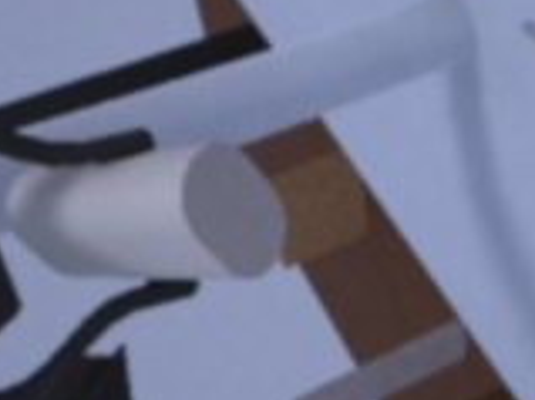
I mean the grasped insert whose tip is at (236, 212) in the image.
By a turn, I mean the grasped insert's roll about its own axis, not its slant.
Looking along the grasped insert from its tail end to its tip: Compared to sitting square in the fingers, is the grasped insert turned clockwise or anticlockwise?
Clockwise
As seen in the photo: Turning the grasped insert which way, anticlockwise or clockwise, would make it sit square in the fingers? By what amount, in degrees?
Clockwise, 24°
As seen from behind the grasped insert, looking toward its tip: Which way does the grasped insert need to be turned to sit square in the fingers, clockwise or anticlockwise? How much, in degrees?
Anticlockwise, 24°
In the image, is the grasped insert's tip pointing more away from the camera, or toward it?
Toward
